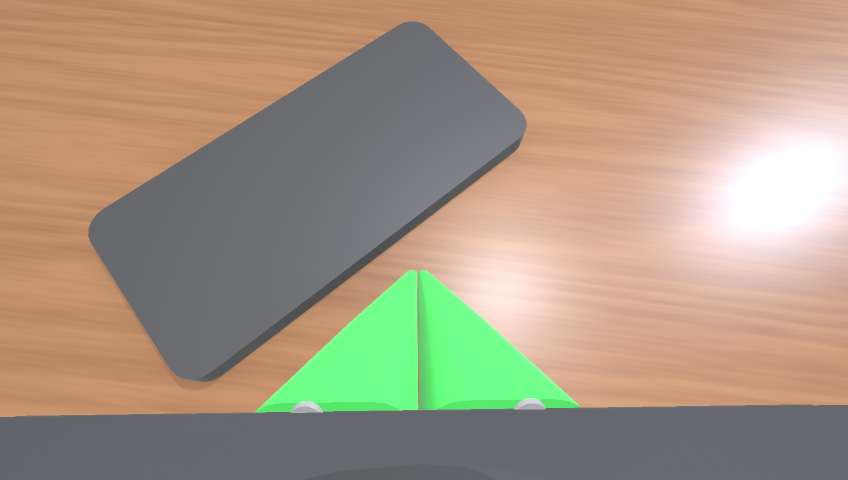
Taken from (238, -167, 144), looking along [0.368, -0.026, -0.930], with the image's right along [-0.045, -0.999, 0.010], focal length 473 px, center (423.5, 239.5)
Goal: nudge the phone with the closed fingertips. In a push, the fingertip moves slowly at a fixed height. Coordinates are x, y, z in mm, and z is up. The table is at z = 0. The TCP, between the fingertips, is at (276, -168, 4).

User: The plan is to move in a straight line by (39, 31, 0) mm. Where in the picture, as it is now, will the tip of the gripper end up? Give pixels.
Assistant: (320, 182)

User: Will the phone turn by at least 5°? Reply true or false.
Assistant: false
